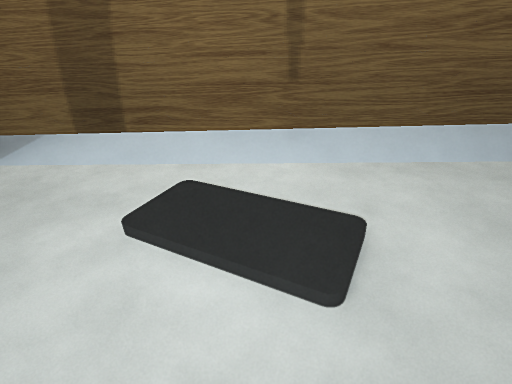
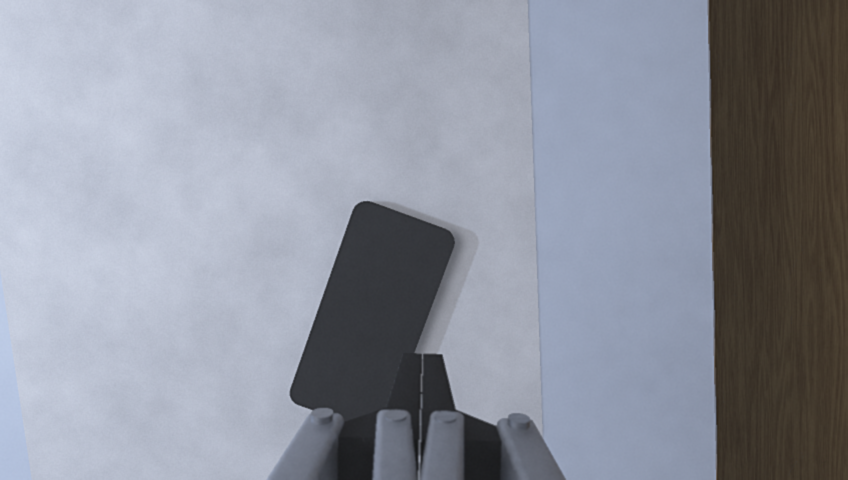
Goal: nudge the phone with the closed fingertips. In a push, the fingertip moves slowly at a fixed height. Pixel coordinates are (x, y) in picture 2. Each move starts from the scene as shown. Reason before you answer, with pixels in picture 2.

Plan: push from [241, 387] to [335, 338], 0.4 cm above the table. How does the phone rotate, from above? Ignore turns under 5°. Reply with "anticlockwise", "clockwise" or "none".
Center of mass: [371, 317]
Looking along the push, its line passes 0.2 cm right of the center of mass.
The fingertip meets that side 48° from head-on, so it slides along it, and the force ends up right of the center of mass.
That turns it counterclockwise.
Answer: anticlockwise

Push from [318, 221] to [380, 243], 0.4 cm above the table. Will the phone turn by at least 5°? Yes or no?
Center of mass: [371, 317]
Looking along the push, its line passes 4.7 cm left of the center of mass.
Pushing on the left turns it clockwise.
Answer: Yes

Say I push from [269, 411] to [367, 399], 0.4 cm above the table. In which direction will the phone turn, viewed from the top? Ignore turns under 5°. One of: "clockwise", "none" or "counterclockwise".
Center of mass: [371, 317]
Looking along the push, its line passes 5.4 cm right of the center of mass.
Pushing on the right turns it counterclockwise.
Answer: counterclockwise

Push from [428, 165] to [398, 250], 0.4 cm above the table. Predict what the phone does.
Center of mass: [371, 317]
Looking along the push, its line passes 0.1 cm left of the center of mass.
That leaves almost no lever to turn it.
Answer: It slides along with almost no turn.
